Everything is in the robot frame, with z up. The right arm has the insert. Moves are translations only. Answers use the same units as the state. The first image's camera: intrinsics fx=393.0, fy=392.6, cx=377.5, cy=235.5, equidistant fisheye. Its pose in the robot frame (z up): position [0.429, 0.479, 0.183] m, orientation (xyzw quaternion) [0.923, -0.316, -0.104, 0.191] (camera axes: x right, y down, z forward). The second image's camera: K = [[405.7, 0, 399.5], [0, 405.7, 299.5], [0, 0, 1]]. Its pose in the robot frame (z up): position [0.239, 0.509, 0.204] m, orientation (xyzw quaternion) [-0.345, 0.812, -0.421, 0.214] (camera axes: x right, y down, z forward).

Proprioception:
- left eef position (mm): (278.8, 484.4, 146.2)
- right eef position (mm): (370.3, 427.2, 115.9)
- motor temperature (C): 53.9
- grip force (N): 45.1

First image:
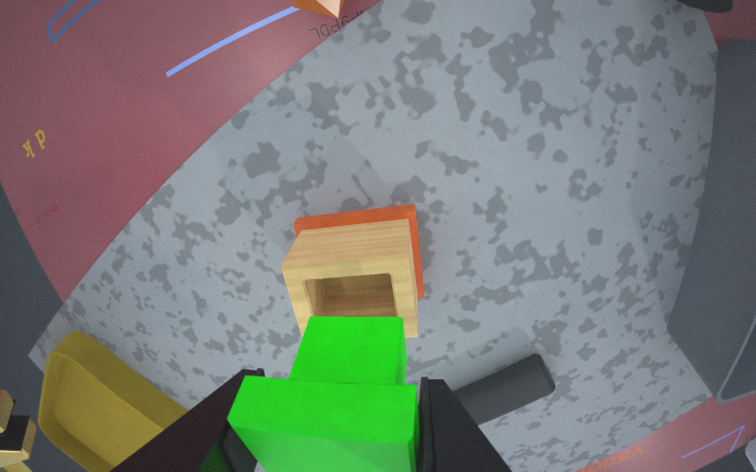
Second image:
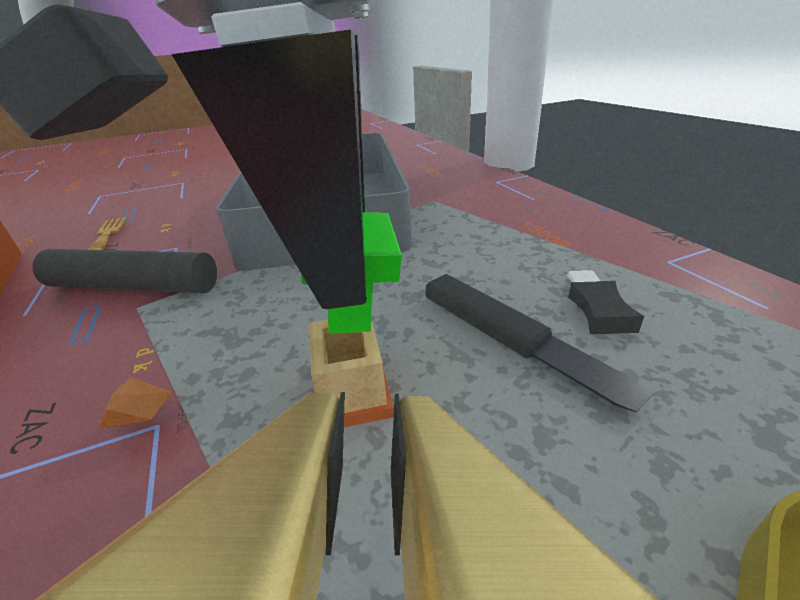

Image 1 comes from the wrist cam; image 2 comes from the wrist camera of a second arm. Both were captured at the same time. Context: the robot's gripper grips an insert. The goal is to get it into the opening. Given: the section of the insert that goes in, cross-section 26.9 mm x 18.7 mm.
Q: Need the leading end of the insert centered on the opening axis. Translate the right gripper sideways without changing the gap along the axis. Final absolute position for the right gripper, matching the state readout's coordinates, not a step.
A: (369.6, 432.6, 115.9)
